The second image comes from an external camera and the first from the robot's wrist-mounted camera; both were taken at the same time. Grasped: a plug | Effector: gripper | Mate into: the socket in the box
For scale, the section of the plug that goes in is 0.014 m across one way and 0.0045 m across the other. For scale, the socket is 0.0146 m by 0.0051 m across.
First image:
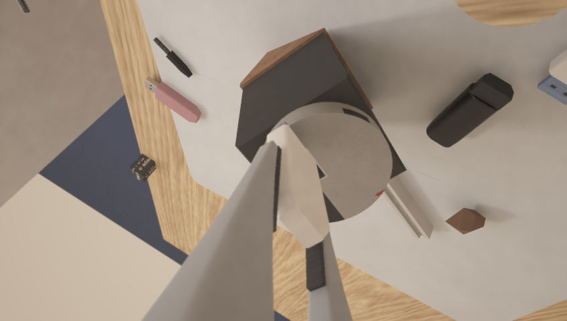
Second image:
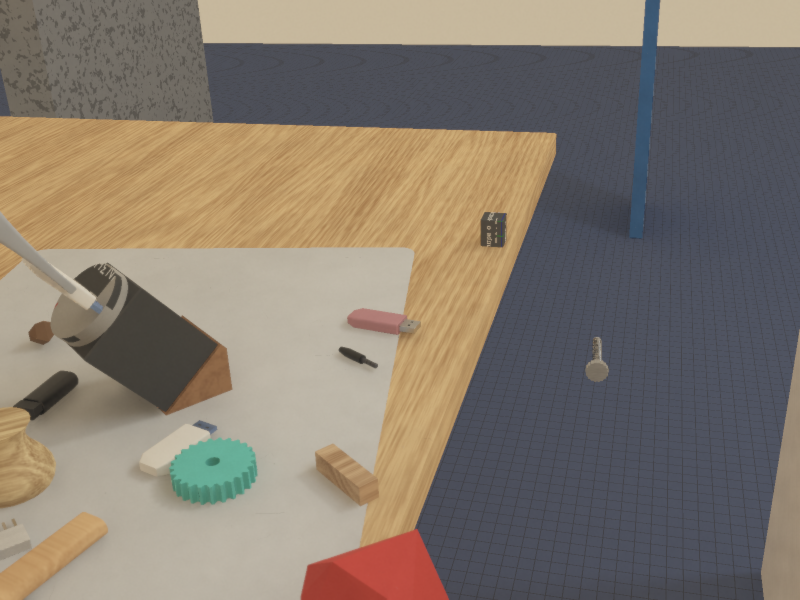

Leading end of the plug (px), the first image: (290, 138)
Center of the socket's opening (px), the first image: (310, 166)
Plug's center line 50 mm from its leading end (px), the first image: (301, 227)
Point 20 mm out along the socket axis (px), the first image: (316, 196)
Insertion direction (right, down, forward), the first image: [-0.04, -0.52, 0.86]
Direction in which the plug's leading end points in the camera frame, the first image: [-0.04, -0.52, 0.86]
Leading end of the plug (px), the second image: (97, 307)
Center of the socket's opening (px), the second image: (90, 298)
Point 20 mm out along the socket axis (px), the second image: (64, 280)
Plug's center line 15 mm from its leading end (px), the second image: (78, 293)
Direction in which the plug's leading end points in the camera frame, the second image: [0.53, 0.52, 0.67]
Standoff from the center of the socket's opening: 1.8 mm
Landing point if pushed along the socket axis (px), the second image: (99, 308)
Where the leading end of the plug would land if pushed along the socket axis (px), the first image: (290, 135)
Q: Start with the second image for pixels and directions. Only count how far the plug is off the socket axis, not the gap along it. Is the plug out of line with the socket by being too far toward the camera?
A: Yes
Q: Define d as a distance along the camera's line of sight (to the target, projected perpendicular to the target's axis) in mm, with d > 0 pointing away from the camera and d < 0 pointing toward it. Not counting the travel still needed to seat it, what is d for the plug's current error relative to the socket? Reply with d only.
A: -16.1
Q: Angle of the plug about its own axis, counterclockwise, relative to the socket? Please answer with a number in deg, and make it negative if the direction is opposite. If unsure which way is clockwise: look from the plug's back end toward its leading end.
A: -1
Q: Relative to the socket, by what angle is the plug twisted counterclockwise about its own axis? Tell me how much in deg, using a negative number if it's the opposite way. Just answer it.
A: -1
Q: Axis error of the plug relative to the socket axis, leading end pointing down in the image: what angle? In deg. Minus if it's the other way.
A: 0
